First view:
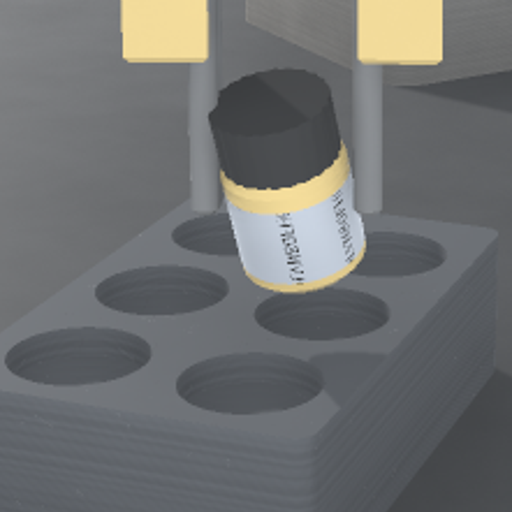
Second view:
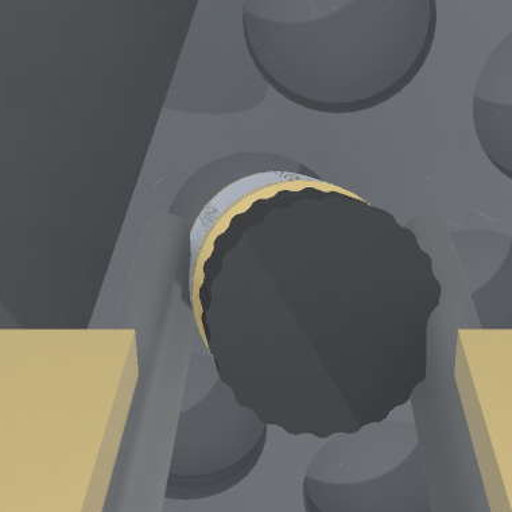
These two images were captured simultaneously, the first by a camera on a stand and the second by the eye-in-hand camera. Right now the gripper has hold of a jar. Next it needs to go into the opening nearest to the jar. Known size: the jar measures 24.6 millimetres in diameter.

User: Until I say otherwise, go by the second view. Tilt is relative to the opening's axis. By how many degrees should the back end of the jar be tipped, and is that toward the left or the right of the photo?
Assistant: 8.0°, toward the left.
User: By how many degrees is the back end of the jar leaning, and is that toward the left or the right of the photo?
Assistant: 8.0°, toward the right.
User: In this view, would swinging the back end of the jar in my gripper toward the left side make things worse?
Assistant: No
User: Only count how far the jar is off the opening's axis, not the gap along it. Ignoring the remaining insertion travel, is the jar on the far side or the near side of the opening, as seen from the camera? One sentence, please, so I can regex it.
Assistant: It is on the near side.
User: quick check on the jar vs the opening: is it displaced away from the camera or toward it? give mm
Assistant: toward the camera, 2.1 mm
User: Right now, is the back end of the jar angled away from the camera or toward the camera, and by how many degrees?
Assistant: Toward the camera, 16.2 degrees
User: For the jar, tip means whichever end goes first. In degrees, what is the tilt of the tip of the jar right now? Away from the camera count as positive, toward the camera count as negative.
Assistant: +16.2°
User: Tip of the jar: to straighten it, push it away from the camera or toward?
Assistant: Toward
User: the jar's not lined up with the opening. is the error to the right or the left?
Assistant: to the right
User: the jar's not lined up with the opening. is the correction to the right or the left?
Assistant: to the left
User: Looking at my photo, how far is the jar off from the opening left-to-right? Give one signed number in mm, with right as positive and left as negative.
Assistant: +2.9 mm
